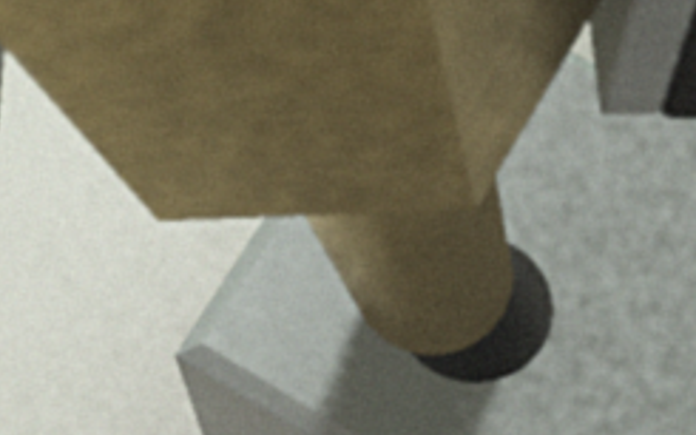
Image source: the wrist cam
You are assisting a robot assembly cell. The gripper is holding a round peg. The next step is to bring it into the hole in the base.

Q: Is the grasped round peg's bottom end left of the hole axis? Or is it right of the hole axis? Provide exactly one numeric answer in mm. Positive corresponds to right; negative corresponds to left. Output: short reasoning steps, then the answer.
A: Tip at (432, 281), hole at (473, 307)
Gap along the axis ≈ 7.4 mm
Pushed straight in, it lands at (426, 308)
Its miss has a component of 44.9 px left
Scale that way ≈ 12.92 px/mm
Offset = 44.9 / 12.92 = 3.5 mm
=> -3.5
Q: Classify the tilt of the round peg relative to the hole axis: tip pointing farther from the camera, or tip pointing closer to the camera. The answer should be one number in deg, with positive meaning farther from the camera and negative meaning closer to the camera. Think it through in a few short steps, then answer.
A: Tip at (432, 281)
30 mm back along its center line: (386, 154)
If it were straight, that would be at (467, 130)
The difference has a component of 40.8 px closer to the camera
At about 16.29 px/mm, that's 40.8 / 16.29 = 2.5 mm
Its upper end leans asin(2.5 / 30) = 5° that way, so its tip points farther from the camera
=> 5
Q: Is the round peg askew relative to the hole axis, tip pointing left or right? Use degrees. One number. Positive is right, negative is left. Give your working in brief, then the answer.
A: Tip at (432, 281)
30 mm back along its center line: (386, 154)
If it were straight, that would be at (467, 130)
The difference has a component of 71.3 px left
At about 17.6 px/mm, that's 71.3 / 17.6 = 4.1 mm
Its upper end leans asin(4.1 / 30) = 8° that way, so its tip points right
=> 8
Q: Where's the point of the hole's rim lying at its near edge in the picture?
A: (452, 380)
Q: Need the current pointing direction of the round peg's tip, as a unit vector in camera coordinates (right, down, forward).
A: [0.30, 0.22, 0.93]
